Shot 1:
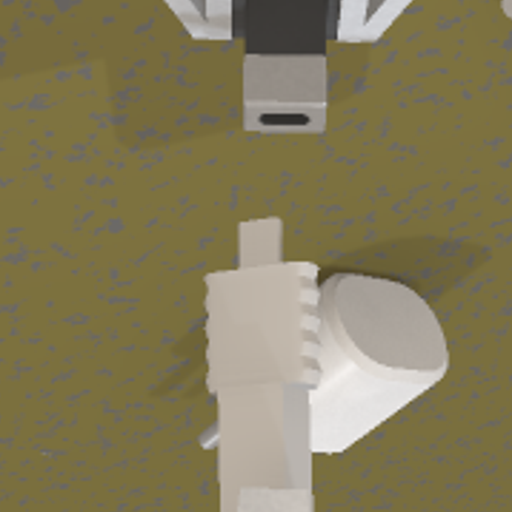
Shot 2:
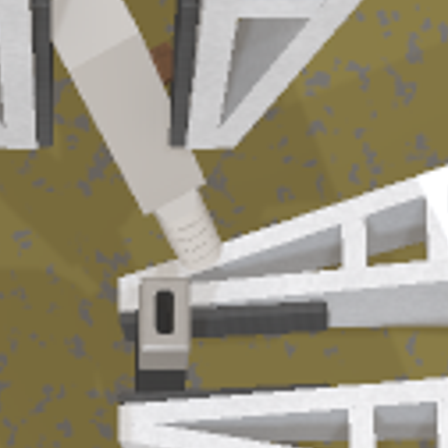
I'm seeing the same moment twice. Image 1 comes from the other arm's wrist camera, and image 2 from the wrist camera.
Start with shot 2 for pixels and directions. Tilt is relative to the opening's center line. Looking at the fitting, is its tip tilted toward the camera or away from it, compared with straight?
away
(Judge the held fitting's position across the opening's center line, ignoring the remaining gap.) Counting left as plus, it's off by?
-2.2 mm
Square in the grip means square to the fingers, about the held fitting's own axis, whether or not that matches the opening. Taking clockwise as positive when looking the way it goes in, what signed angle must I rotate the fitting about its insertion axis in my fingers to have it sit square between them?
25.3°
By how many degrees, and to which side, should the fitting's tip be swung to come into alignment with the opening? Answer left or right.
13.1 degrees, left
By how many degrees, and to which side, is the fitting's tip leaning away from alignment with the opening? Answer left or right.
13.1 degrees, right
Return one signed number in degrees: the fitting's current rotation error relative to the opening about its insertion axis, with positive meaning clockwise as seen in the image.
-25.0
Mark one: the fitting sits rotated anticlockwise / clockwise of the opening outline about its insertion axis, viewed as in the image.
anticlockwise
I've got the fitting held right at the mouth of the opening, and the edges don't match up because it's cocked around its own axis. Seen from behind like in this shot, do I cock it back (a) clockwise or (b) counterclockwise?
a
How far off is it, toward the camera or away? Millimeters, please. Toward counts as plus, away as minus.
-2.8 mm
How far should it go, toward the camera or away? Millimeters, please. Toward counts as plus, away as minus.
+2.8 mm
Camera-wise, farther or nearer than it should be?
Farther
